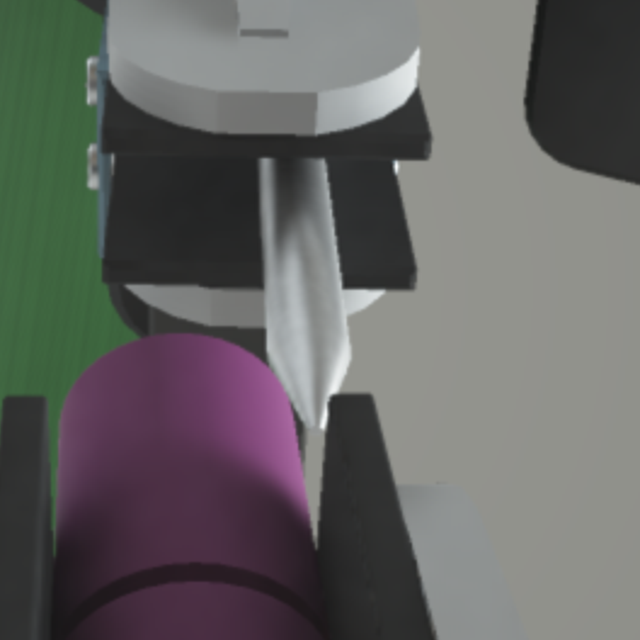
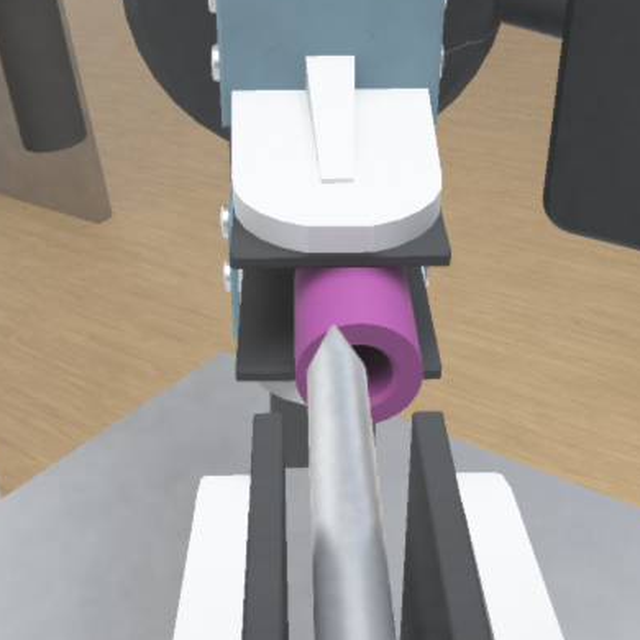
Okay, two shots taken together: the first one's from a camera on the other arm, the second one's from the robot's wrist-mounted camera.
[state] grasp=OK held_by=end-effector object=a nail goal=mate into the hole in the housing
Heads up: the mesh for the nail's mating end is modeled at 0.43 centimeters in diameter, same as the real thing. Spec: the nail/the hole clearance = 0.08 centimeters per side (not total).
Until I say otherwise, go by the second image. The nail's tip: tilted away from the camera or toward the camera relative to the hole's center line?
away

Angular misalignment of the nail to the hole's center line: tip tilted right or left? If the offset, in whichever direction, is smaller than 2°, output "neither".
neither

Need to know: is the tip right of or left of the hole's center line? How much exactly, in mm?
1.8 mm left

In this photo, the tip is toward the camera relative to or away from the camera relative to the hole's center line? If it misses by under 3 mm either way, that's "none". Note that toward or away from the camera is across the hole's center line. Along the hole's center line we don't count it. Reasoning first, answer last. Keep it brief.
The second image: tip at (333, 329), hole at (359, 376)
The first image: tip at (315, 430), hole at (176, 431)
Let g be the gap along the axis, d the offset away from the second image's camera, and s the offset to the right in the second image
s ≈ -1.8 mm
In the second image it looks -3.8 mm out along the axis: 0.61 g + 0.8 d + 0.01 s = -3.8
In the first image it looks 6.8 mm across the axis (right is positive): -0.99 d + 0.14 s = 6.8
Solving: g = 3.1 mm, d = -7.1 mm
Final answer: toward

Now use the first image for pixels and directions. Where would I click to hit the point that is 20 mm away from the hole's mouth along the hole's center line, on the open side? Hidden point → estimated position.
(162, 217)

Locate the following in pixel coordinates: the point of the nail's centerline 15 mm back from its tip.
(300, 269)

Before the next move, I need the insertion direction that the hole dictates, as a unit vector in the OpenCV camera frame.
[0.00, 0.53, -0.85]

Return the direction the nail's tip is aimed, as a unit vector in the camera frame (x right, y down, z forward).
[-0.05, 0.53, -0.85]

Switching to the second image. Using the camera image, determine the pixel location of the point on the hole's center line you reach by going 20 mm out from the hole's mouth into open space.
(375, 553)

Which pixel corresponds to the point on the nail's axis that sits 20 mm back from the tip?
(345, 497)

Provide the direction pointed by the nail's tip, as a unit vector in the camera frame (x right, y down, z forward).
[-0.01, -0.50, 0.86]

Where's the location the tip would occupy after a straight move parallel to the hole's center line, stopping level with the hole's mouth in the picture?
(332, 307)

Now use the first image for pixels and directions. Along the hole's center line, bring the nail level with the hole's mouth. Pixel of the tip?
(323, 470)
